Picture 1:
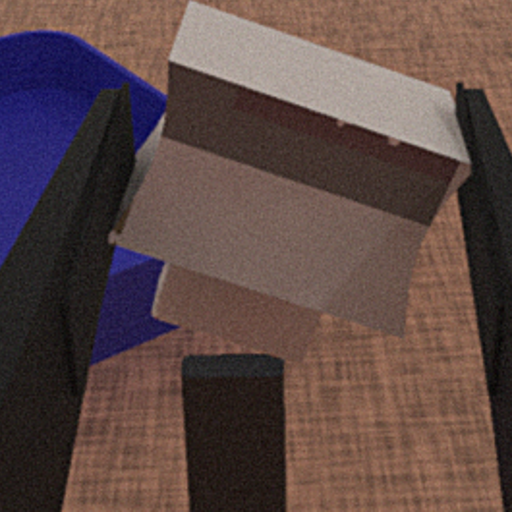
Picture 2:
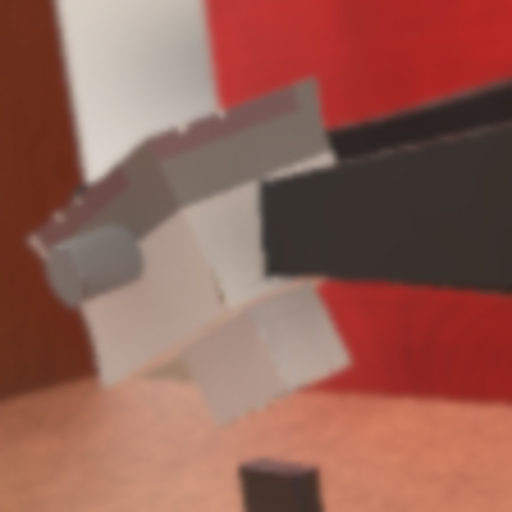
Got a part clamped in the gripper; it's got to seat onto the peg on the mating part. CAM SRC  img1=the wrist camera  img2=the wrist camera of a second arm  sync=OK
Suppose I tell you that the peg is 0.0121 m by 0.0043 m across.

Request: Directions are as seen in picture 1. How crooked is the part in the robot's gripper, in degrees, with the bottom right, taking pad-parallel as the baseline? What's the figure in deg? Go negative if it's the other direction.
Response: -20
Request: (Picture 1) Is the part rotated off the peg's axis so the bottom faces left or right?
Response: Left
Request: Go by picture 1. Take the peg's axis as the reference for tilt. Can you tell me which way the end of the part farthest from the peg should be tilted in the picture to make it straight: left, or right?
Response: Left
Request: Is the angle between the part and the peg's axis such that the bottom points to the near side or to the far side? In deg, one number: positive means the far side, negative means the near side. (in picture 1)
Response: -6
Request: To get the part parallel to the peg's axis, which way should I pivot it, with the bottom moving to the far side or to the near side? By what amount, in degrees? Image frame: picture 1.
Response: 6° to the far side
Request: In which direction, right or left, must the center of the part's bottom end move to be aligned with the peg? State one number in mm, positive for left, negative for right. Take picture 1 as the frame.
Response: -0.2
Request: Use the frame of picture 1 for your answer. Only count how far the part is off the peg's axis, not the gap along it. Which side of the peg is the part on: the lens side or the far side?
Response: the lens side
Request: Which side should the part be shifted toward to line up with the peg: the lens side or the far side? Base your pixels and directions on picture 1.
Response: the far side
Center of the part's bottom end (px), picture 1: (229, 320)
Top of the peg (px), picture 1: (232, 365)
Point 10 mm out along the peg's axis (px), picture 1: (230, 293)
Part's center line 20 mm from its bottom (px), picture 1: (289, 164)
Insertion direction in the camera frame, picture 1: [0.00, 0.92, 0.40]
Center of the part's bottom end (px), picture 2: (283, 396)
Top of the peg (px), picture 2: (277, 466)
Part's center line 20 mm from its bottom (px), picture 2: (207, 243)
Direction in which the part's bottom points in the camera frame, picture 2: [0.44, 0.89, 0.09]
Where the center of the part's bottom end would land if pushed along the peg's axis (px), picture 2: (292, 461)
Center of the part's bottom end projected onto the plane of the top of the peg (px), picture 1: (231, 377)
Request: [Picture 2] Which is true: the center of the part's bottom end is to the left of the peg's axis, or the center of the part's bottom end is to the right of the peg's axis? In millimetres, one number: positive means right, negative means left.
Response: +1.8
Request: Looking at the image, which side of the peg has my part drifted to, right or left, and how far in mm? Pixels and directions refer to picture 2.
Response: Right, 1.8 mm
